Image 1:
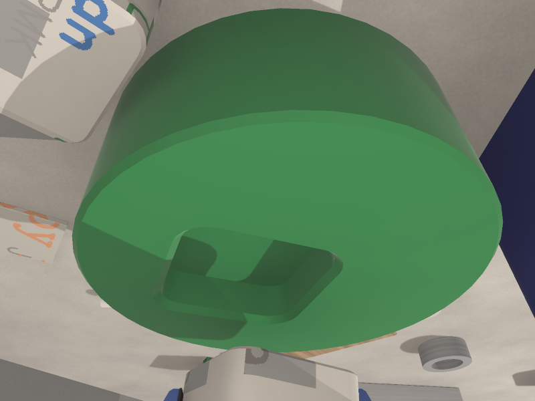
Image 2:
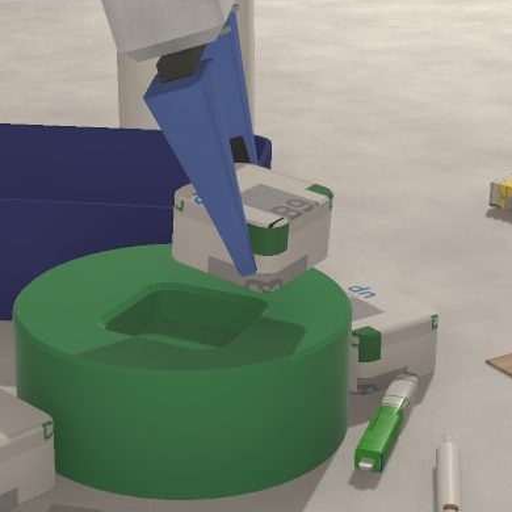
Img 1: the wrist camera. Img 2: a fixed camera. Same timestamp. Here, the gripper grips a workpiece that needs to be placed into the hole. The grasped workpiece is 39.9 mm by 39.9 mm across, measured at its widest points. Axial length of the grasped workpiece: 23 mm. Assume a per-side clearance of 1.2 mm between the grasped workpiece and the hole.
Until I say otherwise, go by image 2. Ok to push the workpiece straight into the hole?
No. Swing the workpiece's tail end 3.1° left and 5.4° farther from the camera, pivoting on its leading end. Turn it 9.1° counterclockwise, as seen from its tail end. Shift the workpiece 21.2 mm left and 4.8 mm closer to the camera. Then slide it straight in.
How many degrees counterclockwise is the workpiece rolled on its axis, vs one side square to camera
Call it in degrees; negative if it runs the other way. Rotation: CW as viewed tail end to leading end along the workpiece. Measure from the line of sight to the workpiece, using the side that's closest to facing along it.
-32.6
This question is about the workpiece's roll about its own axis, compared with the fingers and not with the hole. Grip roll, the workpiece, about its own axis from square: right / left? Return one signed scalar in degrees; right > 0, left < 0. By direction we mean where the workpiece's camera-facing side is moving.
-30.4
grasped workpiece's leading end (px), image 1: (268, 373)
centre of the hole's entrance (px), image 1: (243, 284)
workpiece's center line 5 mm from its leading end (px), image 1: (267, 391)
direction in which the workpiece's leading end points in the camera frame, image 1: [0.06, -0.79, 0.61]
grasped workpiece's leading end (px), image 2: (250, 256)
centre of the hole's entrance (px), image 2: (184, 313)
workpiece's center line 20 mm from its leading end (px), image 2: (254, 200)
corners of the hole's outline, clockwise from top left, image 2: (95, 325), (159, 281), (270, 302), (213, 350)
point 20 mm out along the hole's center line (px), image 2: (184, 256)
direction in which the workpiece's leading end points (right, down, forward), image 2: [-0.05, 0.92, 0.39]
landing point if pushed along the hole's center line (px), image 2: (249, 308)
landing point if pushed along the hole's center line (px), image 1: (267, 315)
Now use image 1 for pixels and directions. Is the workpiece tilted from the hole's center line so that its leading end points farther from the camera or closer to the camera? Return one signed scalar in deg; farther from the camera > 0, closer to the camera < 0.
-3.7
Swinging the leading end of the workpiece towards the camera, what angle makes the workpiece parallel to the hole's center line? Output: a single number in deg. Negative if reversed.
-3.7
